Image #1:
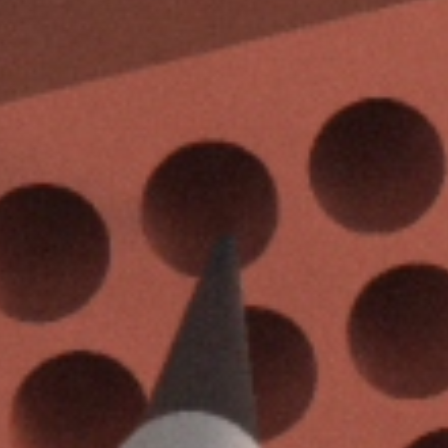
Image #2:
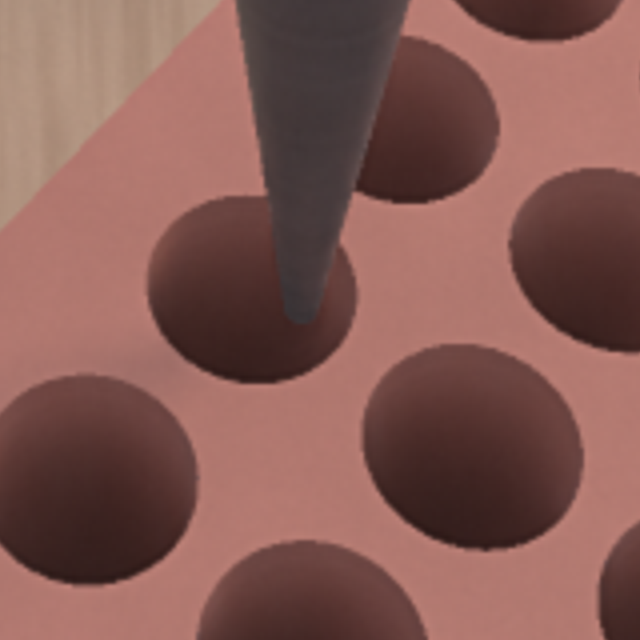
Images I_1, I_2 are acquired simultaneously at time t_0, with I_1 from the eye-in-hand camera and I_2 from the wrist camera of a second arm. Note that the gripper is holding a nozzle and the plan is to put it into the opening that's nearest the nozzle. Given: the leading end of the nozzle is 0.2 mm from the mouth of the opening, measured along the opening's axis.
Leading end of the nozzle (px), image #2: (301, 308)

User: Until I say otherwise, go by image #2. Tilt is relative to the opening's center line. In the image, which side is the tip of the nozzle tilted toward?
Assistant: Right

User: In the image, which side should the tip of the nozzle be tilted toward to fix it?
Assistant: Left
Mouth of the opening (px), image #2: (251, 287)
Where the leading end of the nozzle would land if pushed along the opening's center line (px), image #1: (224, 241)
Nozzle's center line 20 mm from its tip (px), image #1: (213, 322)
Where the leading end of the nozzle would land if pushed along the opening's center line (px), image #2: (301, 309)
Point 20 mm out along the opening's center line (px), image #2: (276, 135)

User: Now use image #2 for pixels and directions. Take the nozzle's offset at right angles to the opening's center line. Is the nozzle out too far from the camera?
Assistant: No

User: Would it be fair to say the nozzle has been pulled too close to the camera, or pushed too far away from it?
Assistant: pulled

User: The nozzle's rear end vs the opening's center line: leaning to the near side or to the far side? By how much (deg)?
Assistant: 3° to the near side

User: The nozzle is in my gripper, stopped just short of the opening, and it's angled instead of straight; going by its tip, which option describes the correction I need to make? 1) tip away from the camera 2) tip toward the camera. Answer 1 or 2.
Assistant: 2
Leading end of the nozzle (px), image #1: (224, 242)
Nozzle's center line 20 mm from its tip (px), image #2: (310, 169)
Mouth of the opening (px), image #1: (209, 209)

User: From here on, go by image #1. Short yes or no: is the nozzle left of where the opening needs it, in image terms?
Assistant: No

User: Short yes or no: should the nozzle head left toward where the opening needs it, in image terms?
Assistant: Yes
